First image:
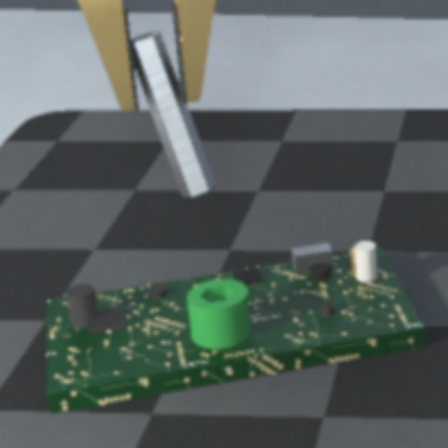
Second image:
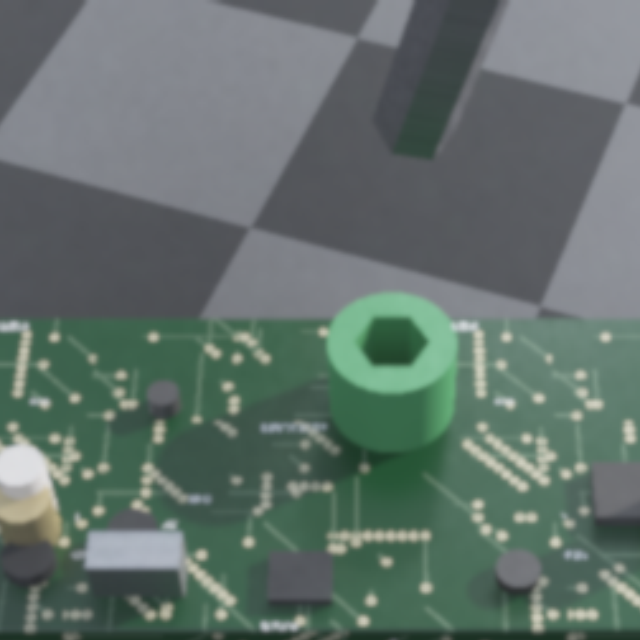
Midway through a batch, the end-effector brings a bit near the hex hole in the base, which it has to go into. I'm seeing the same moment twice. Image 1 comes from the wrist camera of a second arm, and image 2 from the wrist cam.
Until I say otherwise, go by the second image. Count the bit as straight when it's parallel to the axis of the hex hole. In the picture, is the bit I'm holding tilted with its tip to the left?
Yes
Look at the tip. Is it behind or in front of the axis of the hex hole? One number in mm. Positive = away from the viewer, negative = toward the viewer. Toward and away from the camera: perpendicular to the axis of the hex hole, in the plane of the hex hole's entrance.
+2
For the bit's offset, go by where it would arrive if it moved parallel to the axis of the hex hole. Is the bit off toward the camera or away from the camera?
away from the camera
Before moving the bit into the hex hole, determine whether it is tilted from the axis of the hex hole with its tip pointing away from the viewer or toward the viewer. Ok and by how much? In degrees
Away, 11.0°
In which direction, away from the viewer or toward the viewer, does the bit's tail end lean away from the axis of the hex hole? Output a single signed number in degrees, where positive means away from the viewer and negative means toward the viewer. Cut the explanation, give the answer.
-11.0
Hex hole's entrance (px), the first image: (217, 293)
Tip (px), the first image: (199, 192)
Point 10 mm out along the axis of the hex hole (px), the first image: (213, 256)
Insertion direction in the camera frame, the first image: [0.04, 0.94, 0.34]
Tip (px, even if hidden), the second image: (411, 130)
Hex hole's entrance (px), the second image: (392, 341)
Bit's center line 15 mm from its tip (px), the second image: (451, 26)
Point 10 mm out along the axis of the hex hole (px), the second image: (392, 279)
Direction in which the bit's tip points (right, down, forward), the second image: [-0.22, 0.34, 0.91]
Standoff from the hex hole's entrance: 28 mm
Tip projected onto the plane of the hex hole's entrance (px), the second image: (408, 326)
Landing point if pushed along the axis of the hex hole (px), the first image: (211, 299)
